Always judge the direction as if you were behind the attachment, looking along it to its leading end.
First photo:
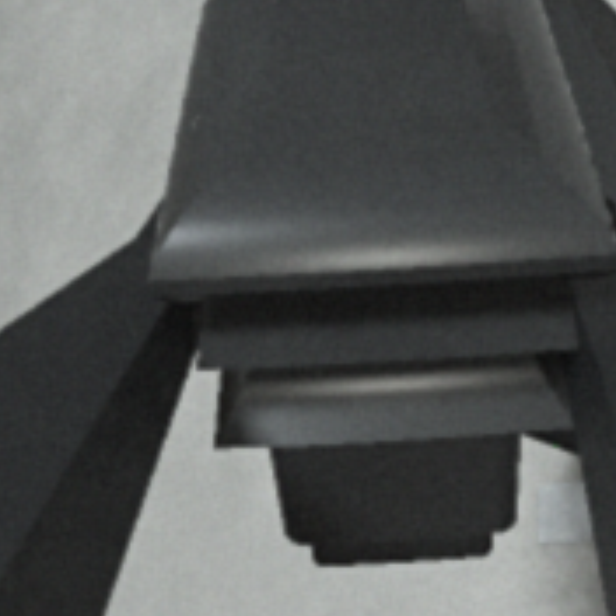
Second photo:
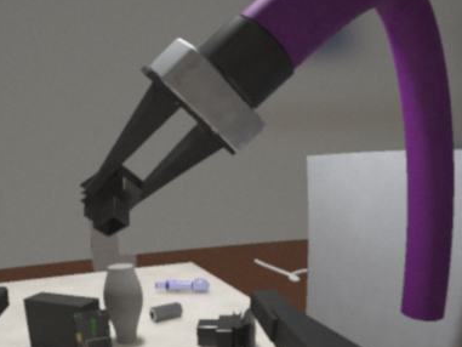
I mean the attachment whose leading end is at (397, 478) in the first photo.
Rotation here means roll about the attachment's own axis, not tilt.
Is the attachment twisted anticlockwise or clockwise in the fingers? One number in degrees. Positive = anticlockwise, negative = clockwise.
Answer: 4.3

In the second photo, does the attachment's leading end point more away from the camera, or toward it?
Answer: toward
